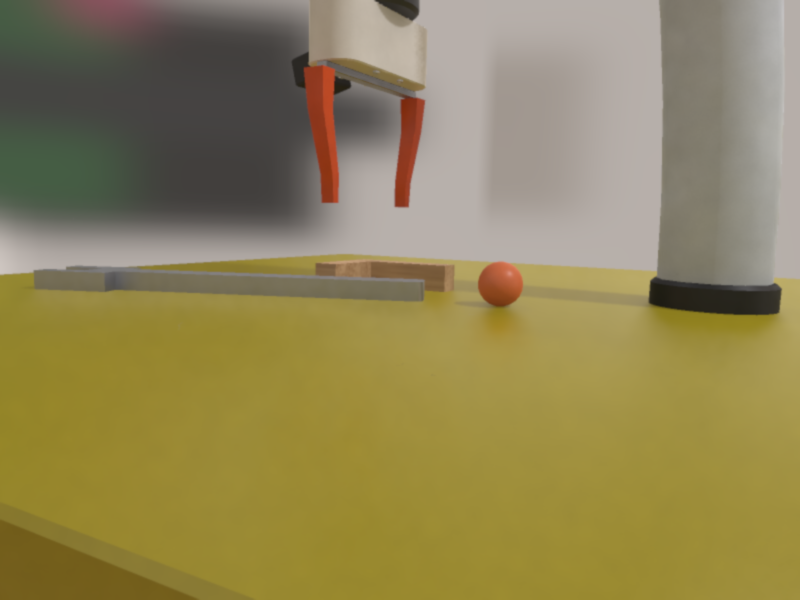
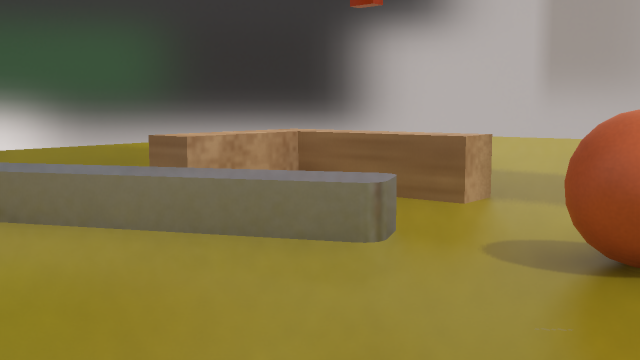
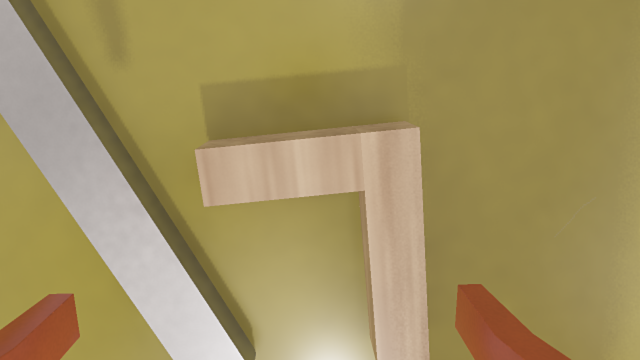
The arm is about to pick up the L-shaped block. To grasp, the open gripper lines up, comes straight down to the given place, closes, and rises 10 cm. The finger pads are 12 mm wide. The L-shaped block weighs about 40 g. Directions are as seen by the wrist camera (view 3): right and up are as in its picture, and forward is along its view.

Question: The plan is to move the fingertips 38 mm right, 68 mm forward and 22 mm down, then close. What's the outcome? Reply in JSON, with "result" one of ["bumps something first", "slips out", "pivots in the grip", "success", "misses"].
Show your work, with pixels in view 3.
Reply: Open fingertips: (265, 318) and (497, 312)
Their height above the table: 11 mm
Way in: clear.
The fingers overlap it by 11 mm from their tips.
Width at the pads: 20 mm
Once gripped, the pads press on it head-on.
Weight: about 40 g
Center of mass: (351, 215), 46 mm horizontally from the middle of where it's gripped
The pads can hold that.
Answer: {"result": "success"}

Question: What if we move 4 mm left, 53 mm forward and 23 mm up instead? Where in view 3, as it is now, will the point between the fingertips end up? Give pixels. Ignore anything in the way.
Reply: (274, 206)
